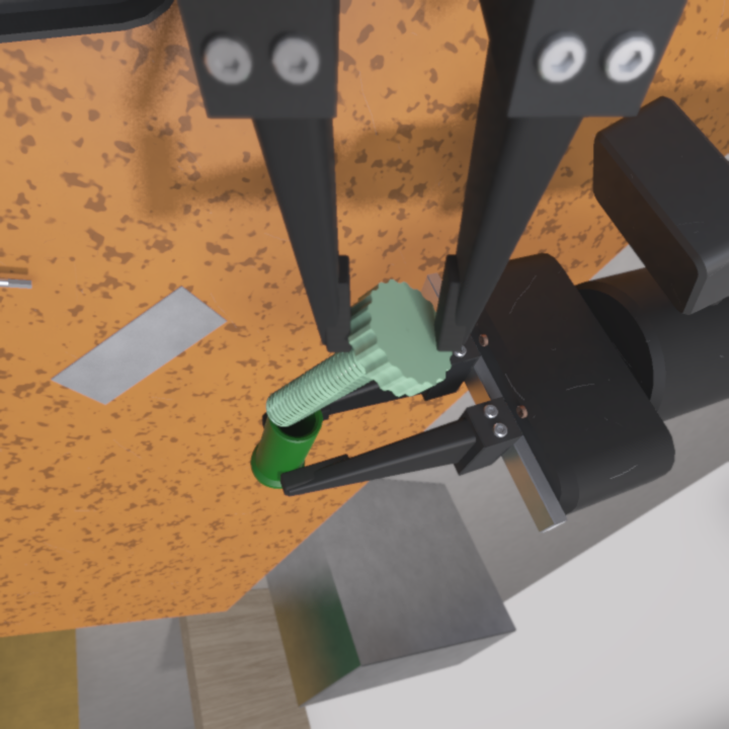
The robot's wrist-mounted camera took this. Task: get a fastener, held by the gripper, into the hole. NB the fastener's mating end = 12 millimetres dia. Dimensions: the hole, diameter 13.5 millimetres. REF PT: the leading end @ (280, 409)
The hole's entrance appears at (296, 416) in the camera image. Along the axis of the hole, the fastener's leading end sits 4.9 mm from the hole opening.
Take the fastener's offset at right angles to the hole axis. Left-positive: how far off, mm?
5.6 mm
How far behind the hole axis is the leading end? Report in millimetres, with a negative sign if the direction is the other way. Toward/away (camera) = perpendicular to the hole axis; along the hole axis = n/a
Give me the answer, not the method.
-1.9
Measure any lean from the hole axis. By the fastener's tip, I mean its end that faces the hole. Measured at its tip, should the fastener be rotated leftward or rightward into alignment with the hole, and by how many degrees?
Rightward, 24°
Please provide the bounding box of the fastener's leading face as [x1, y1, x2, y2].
[265, 392, 295, 426]
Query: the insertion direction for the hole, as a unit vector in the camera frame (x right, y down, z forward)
[-0.28, 0.50, 0.82]
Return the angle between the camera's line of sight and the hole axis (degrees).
27°
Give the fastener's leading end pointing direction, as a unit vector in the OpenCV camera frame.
[-0.64, 0.38, 0.67]
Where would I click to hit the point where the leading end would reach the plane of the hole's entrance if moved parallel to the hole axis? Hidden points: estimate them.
(278, 415)
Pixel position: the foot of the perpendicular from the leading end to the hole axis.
(299, 410)
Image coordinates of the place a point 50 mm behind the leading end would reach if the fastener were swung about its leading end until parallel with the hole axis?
(311, 320)
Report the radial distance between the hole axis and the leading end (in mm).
5.9 mm
